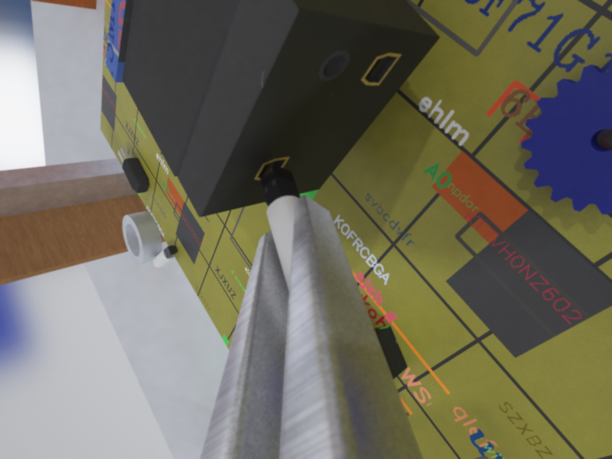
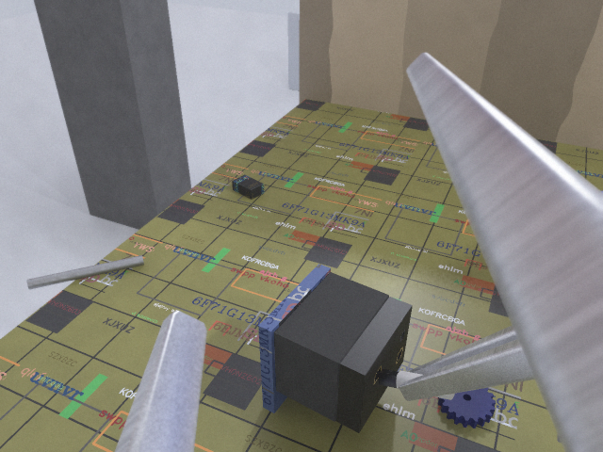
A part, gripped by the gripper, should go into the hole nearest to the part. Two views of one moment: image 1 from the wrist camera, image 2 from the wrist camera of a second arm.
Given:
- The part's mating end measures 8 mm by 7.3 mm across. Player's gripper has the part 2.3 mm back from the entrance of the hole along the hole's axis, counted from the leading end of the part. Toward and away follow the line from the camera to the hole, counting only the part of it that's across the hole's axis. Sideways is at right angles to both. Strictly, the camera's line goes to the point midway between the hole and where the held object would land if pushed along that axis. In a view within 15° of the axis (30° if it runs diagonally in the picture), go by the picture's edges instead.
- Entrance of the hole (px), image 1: x=270, y=169
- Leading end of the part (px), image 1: x=274, y=175
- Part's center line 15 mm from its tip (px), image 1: x=287, y=214
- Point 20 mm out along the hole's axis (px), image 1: x=304, y=221
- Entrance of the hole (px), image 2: x=377, y=374
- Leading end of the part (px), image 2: x=381, y=376
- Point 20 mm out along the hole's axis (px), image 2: x=408, y=388
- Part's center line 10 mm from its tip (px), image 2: x=396, y=379
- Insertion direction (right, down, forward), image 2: [-0.85, -0.30, 0.43]
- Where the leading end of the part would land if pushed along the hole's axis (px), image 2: x=377, y=374
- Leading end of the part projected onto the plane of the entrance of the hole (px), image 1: x=270, y=169

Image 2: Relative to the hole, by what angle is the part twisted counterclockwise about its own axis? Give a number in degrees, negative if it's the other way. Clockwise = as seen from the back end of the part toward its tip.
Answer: -18.0

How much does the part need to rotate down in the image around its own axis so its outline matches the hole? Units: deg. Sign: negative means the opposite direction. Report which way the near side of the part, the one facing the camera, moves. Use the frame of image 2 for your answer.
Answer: +18.0

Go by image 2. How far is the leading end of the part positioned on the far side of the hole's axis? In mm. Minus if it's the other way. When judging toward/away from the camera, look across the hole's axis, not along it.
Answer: -0.1

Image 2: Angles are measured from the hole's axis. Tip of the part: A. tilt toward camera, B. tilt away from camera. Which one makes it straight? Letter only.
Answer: A

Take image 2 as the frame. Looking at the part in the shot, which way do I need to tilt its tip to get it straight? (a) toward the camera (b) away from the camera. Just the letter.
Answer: a

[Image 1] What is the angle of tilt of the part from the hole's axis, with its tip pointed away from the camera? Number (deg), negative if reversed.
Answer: +13.8

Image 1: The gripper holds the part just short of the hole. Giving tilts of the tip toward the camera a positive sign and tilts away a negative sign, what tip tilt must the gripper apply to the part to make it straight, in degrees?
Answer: +13.8°

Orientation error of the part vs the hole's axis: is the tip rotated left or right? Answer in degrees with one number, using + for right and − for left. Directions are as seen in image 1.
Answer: +11.7

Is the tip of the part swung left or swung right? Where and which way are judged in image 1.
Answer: It's swung right.
